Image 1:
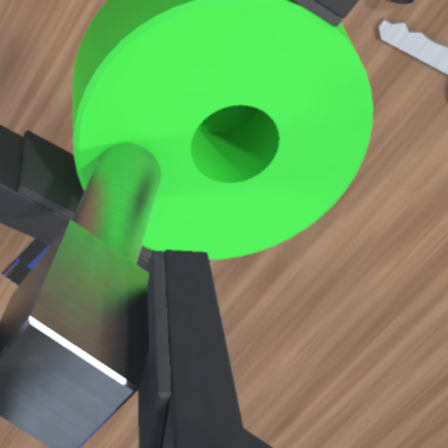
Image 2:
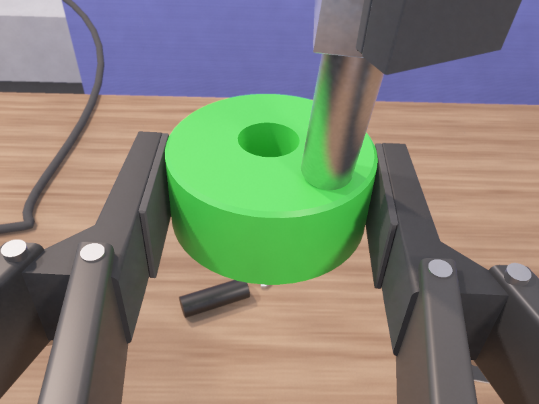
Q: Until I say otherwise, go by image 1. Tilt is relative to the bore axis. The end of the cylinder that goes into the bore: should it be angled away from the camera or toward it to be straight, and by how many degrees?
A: Toward the camera, 7°
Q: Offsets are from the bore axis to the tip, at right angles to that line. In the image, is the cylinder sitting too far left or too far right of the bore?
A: Left
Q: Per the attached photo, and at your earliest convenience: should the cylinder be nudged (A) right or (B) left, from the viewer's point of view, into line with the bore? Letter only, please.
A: A
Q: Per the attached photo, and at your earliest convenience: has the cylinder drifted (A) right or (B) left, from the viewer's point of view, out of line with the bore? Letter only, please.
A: B
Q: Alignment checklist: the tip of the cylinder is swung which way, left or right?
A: right
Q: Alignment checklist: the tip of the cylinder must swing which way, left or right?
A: left
